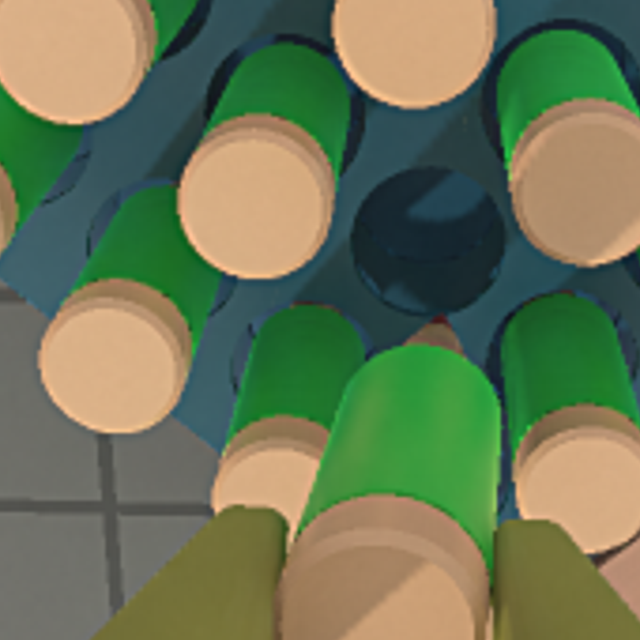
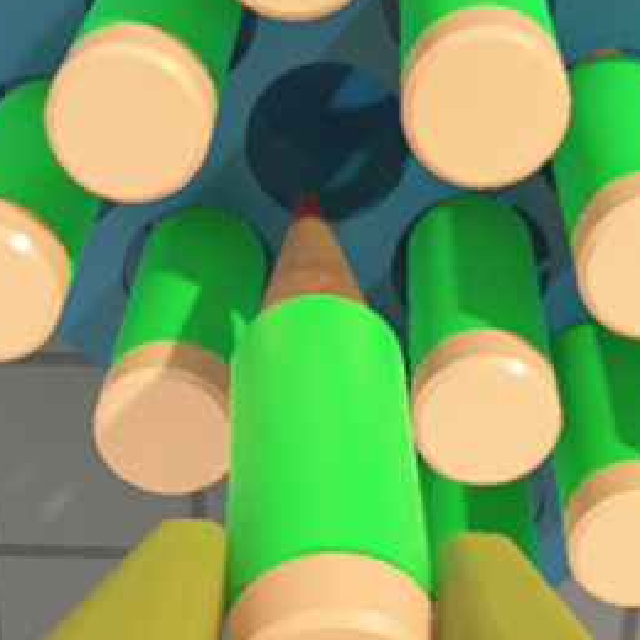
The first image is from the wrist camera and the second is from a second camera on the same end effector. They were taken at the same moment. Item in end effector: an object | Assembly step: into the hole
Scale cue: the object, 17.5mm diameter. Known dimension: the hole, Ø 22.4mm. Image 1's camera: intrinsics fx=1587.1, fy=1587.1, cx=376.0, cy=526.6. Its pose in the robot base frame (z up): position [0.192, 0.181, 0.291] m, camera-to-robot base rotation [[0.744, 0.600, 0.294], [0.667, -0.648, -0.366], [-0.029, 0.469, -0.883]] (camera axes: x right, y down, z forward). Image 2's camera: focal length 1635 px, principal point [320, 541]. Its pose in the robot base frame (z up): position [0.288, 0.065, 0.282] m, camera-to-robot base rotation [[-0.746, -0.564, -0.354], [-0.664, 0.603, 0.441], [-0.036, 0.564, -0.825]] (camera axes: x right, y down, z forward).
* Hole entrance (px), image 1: [428, 243]
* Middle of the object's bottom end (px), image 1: [440, 321]
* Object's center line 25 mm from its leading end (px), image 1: [428, 383]
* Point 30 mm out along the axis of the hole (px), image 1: [428, 317]
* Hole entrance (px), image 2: [327, 143]
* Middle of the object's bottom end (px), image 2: [307, 201]
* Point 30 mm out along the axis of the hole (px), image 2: [320, 235]
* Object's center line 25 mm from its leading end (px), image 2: [313, 306]
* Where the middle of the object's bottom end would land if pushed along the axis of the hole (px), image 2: [315, 127]
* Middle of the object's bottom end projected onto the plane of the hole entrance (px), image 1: [439, 259]
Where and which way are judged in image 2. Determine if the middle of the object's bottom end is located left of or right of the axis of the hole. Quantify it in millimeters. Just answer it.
2 mm left
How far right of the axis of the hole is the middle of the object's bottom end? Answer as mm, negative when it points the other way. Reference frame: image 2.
-2
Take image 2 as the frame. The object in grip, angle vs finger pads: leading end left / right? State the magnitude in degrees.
4 degrees left
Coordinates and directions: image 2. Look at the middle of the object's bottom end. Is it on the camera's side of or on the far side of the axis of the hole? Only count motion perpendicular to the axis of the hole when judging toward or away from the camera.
Camera's side
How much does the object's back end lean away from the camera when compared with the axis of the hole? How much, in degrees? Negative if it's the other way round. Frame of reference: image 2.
4
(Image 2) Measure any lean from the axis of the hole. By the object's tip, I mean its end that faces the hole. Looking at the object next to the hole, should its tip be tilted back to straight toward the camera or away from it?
Its tip should be tilted back away from the camera.
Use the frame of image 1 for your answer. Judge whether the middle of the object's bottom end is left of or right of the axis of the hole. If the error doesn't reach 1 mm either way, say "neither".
Right
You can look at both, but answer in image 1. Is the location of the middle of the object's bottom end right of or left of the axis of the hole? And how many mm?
2 mm right
